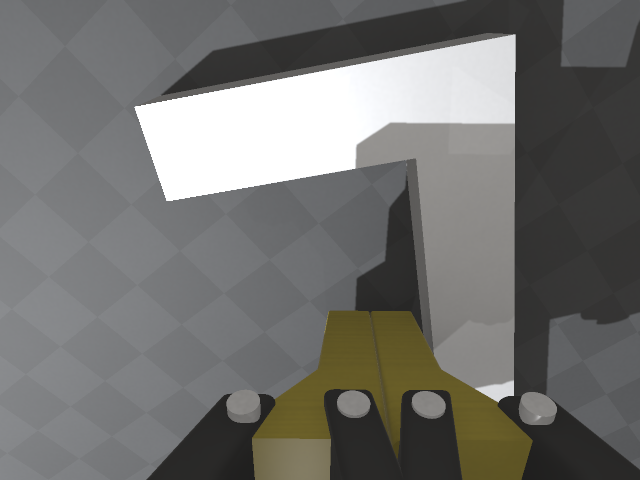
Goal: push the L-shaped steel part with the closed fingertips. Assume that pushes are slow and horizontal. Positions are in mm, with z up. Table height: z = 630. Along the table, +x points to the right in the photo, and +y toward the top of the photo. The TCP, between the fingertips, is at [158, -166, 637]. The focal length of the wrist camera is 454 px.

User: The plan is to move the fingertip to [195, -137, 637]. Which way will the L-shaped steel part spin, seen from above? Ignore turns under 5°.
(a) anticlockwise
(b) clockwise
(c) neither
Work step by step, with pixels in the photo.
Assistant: The push goes from [367, 354] to [586, 222].
In the photo, it goes mostly right.
The center of mass is at [409, 235].
The push's line passes below the center of mass.
Pushing right, below the center of mass, turns it counterclockwise.
Answer: a
